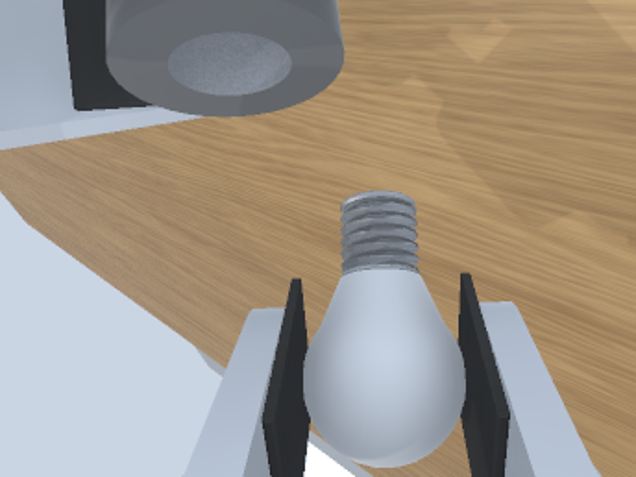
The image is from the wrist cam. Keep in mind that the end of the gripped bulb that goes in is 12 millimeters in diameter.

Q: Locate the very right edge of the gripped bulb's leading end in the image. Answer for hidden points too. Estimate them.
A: (414, 203)

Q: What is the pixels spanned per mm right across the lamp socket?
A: 9.1

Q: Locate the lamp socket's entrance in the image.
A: (231, 67)

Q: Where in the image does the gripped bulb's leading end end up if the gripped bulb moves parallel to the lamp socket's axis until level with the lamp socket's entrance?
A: (369, 145)

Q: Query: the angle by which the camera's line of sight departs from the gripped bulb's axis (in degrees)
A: 69 deg

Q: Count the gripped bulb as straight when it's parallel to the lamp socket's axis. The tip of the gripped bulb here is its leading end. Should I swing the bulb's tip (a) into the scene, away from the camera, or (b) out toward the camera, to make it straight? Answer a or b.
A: b

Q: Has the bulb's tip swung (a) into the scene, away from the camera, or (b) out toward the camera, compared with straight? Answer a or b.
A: a

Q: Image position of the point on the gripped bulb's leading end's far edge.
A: (376, 216)

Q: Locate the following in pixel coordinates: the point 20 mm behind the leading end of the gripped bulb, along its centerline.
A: (382, 334)

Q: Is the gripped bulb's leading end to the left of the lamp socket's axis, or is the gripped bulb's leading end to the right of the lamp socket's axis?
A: right

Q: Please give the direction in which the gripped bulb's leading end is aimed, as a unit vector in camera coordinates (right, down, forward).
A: [-0.02, -0.92, 0.39]

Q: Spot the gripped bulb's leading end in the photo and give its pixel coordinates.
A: (378, 203)

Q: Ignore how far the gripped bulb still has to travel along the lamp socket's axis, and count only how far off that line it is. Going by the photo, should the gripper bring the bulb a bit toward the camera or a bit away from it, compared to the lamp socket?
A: A bit toward the camera, 28.3 mm.

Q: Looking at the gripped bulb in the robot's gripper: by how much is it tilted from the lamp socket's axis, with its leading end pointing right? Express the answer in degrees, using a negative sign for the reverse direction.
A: 7

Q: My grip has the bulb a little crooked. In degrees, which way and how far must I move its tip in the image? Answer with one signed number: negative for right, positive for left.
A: 7°
